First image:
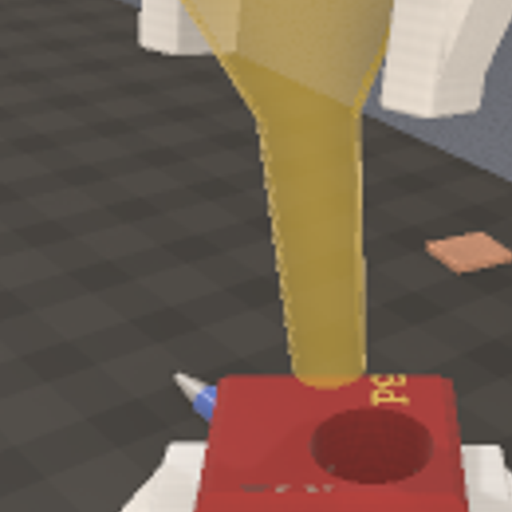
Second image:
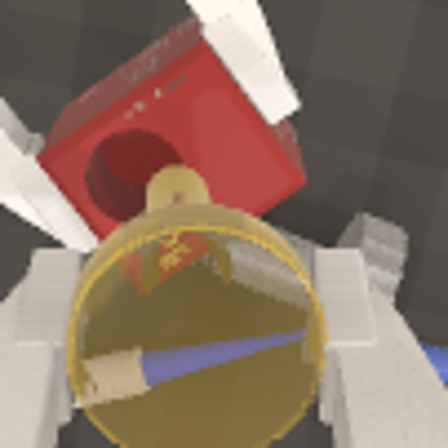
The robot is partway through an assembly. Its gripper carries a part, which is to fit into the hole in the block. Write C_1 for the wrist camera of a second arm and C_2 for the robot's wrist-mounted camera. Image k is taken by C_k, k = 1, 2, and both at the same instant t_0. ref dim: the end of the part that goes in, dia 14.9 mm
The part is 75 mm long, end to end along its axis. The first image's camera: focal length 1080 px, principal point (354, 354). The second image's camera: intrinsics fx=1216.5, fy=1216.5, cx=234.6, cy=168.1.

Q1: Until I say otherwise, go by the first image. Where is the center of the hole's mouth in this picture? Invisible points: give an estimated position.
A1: (371, 444)

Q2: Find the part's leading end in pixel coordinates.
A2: (329, 368)

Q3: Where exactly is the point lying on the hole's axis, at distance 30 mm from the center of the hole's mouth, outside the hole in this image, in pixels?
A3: (374, 286)

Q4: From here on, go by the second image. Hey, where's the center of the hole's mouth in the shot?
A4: (135, 177)

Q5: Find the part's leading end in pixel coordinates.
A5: (176, 195)

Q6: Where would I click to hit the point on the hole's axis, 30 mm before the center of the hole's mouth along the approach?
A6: (124, 223)

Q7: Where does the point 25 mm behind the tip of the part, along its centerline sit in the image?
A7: (182, 235)

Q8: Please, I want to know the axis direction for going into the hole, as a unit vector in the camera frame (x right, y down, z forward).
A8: [-0.01, -0.27, 0.96]

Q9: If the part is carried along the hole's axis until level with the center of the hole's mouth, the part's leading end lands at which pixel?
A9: (178, 178)

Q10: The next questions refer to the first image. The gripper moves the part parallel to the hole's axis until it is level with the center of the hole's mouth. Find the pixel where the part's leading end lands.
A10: (329, 424)

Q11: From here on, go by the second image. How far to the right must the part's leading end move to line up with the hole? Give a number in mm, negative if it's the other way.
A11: -8.8

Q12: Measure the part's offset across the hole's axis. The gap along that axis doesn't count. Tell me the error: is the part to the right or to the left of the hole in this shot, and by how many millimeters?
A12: To the right, 8.8 millimeters

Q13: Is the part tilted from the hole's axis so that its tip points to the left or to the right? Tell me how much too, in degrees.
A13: 4 degrees left

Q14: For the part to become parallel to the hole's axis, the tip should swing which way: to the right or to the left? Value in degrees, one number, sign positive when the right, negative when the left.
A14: +4

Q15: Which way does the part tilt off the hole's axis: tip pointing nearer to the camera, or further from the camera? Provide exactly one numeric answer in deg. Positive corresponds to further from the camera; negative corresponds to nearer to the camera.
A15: +1
